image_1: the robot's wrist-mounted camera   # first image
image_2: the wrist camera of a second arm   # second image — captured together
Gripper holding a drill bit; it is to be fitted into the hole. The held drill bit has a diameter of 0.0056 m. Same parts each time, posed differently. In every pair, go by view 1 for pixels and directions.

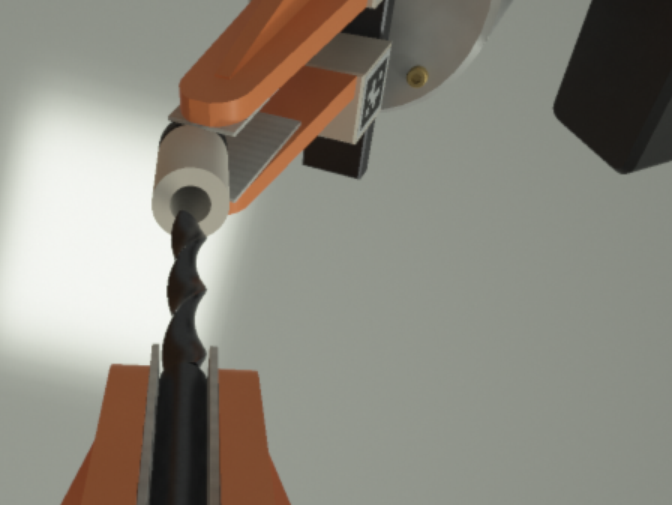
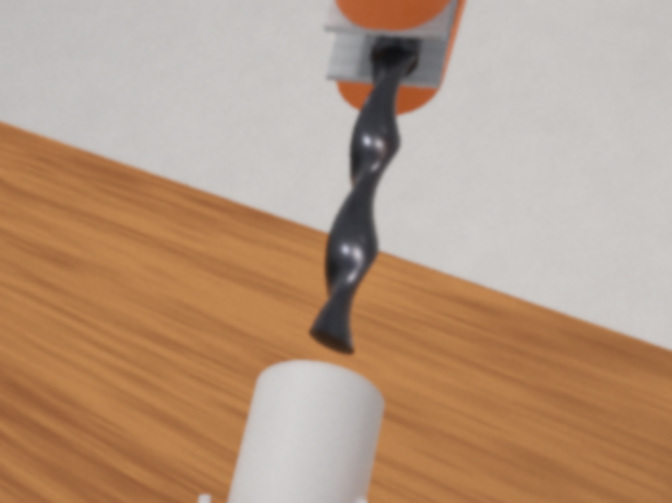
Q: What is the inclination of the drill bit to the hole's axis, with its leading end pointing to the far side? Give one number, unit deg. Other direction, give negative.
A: 0

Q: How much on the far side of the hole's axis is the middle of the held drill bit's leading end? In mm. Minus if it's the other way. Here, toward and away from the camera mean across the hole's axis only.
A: 0

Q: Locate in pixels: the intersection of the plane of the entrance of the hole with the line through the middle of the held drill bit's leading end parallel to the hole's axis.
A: (190, 205)

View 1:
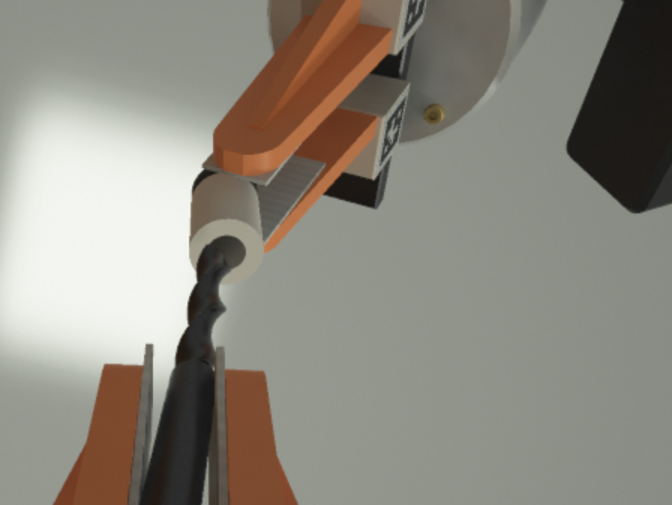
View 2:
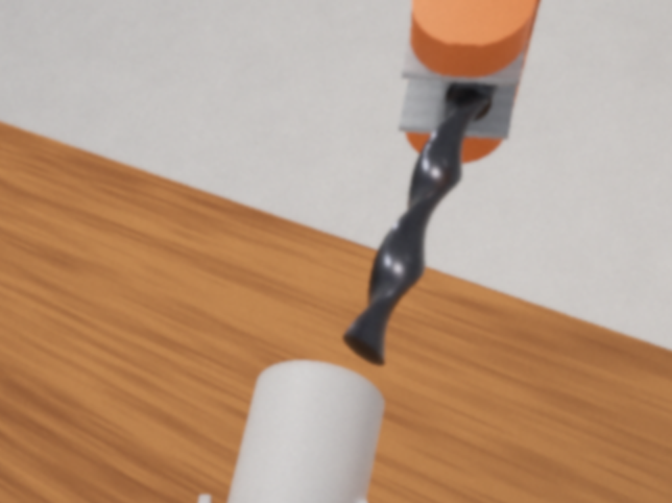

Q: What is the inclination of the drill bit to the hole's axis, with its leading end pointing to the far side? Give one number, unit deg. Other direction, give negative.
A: 9

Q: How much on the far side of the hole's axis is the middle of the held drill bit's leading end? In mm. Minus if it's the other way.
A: -3

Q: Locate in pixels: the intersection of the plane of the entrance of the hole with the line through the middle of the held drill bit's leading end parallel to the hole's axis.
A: (215, 236)

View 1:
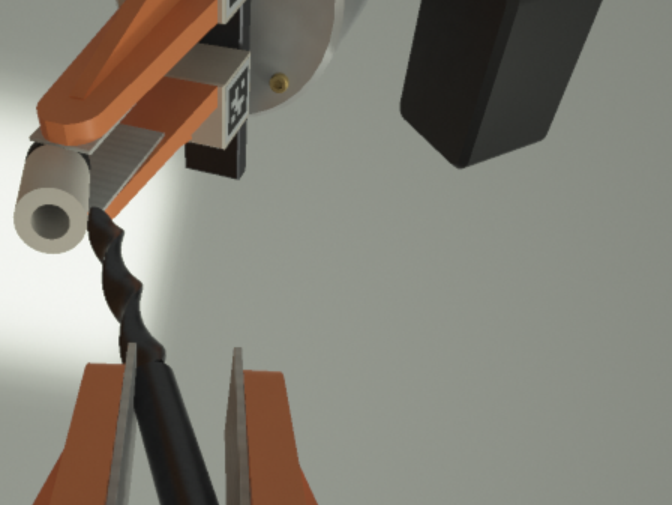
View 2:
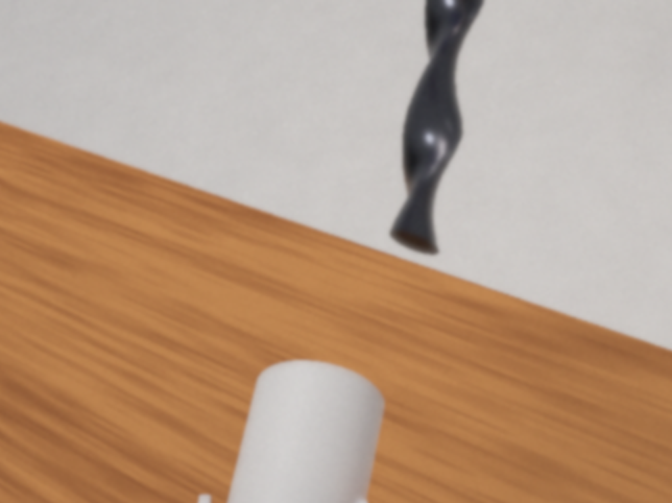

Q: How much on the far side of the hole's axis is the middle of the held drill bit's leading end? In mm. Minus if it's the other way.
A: -8

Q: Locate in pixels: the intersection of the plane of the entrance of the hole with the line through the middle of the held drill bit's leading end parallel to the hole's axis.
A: (102, 184)
